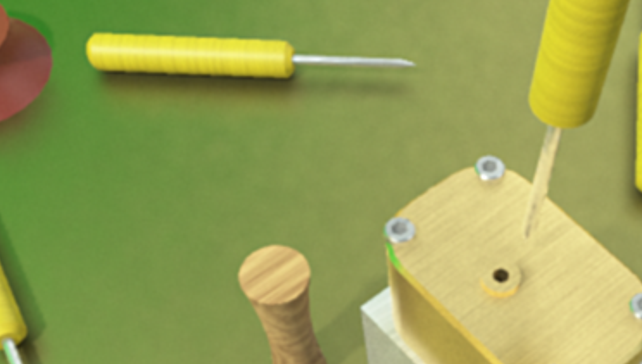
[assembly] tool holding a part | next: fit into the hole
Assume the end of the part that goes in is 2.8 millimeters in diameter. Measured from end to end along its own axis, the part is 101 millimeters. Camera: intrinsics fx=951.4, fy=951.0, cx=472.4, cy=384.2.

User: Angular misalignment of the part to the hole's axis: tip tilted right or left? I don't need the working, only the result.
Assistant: Left
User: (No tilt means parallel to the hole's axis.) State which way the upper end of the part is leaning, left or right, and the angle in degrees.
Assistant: Right, 4.1 degrees
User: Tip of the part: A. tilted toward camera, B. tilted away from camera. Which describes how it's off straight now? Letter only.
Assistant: B
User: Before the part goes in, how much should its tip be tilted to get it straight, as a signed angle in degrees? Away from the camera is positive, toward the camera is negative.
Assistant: -1.7°
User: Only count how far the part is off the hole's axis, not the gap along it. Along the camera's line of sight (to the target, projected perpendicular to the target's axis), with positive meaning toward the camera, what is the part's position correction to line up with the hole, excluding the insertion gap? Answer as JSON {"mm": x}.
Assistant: {"mm": 7.1}
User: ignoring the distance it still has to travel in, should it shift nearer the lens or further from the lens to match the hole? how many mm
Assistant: nearer the lens, 7.1 mm
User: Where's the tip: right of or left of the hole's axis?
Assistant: Right
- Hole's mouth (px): (500, 275)
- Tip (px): (525, 242)
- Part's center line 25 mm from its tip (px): (547, 161)
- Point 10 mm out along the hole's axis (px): (503, 245)
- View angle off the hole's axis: 34.1 degrees
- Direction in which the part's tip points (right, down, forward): [-0.10, 0.42, 0.90]
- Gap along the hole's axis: 1.8 mm
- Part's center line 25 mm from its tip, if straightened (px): (537, 156)
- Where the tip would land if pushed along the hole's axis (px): (524, 248)
